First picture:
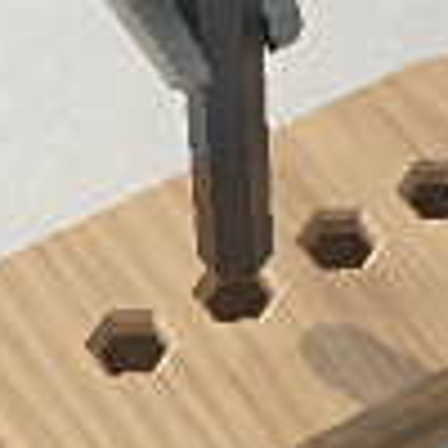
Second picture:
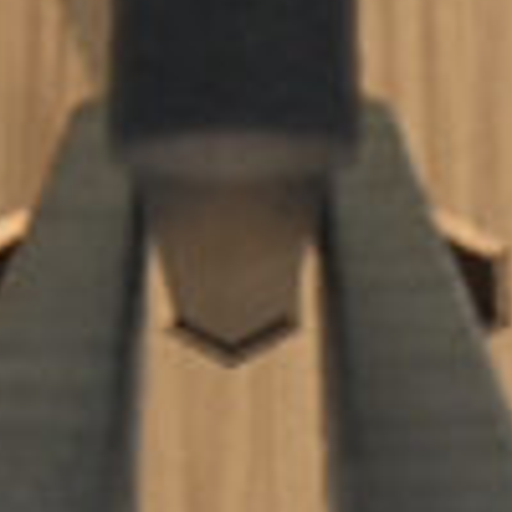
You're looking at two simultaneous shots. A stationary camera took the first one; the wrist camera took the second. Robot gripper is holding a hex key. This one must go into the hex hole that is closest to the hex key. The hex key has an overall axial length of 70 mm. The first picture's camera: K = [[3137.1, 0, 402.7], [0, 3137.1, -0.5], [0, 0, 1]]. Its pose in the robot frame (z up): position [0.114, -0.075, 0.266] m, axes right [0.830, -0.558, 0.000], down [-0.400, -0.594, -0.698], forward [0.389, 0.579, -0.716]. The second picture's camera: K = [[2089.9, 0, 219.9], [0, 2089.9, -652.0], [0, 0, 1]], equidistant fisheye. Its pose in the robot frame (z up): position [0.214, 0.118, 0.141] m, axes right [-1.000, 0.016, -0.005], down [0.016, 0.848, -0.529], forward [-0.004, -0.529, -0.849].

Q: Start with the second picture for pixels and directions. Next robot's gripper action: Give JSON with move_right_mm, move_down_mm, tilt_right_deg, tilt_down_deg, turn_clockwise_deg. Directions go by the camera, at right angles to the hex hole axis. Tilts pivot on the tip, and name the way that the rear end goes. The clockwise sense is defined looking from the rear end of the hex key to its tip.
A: {"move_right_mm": 0.0, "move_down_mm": 0.0, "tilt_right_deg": 0, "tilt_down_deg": 0, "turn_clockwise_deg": 0}
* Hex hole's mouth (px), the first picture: (237,290)
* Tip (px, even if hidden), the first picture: (235,256)
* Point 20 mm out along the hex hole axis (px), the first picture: (230,162)
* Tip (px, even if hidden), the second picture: (230,280)
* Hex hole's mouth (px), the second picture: (230,290)
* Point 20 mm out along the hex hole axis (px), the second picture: (230,249)
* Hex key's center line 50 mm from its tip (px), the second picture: (232,124)
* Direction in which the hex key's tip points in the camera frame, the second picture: [0.00, 0.53, 0.85]
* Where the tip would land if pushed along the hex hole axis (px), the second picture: (230,290)
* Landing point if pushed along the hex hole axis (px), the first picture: (237,290)
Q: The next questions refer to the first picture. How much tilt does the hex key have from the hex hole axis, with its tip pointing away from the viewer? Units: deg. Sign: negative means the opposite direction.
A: 0
